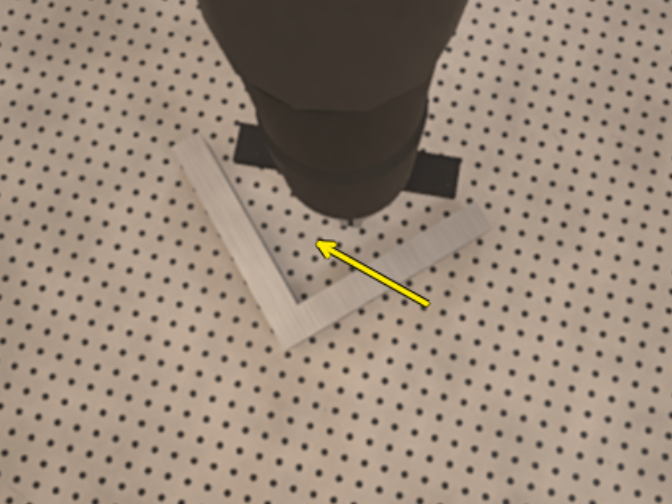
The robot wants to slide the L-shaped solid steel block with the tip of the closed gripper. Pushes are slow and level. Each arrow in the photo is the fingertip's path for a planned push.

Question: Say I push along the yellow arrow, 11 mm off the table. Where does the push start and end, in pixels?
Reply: From (426, 303) to (319, 243)

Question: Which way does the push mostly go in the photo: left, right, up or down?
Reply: left

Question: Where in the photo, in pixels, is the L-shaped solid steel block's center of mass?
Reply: (314, 254)

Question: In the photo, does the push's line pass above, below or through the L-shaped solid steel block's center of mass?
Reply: Above it

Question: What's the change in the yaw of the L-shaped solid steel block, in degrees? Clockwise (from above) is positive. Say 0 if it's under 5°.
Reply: -10
